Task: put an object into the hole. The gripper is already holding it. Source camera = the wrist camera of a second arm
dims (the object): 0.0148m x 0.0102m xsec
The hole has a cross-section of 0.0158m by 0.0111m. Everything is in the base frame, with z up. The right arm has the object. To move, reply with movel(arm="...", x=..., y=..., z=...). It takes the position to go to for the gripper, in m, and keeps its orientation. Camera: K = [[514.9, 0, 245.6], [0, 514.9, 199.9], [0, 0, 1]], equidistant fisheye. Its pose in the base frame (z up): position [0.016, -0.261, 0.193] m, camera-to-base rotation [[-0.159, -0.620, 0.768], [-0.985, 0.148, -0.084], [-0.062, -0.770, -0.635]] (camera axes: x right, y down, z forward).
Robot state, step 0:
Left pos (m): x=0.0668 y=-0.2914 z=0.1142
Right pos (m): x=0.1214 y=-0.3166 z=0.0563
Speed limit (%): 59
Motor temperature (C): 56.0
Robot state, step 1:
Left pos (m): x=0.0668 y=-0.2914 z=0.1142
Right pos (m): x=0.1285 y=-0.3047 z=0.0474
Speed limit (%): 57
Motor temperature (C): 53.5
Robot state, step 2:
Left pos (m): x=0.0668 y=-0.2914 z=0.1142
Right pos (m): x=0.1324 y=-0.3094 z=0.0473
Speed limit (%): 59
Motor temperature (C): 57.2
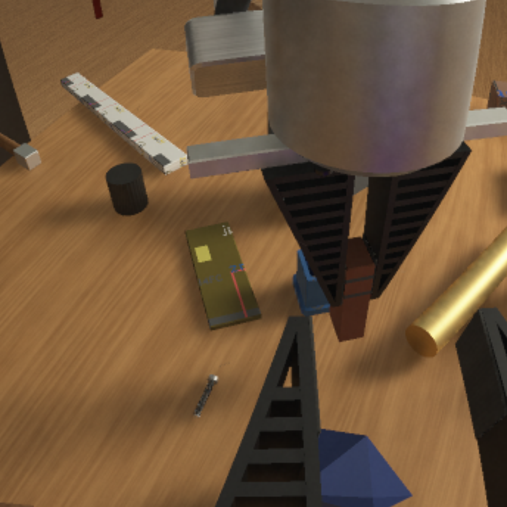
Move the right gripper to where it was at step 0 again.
movel(arm="right", x=0.1214, y=-0.3166, z=0.0563)
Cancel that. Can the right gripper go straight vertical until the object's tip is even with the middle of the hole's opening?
movel(arm="right", x=0.1324, y=-0.3094, z=0.0457)
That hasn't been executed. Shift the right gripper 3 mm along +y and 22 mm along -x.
movel(arm="right", x=0.1104, y=-0.3064, z=0.0473)
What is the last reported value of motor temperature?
57.2 C
